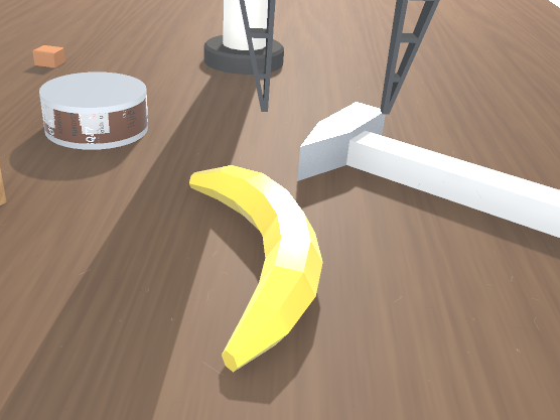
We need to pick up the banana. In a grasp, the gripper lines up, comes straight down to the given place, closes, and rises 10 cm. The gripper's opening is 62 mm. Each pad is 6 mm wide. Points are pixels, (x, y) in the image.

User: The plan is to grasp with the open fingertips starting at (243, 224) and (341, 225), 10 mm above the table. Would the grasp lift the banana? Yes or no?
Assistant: Yes
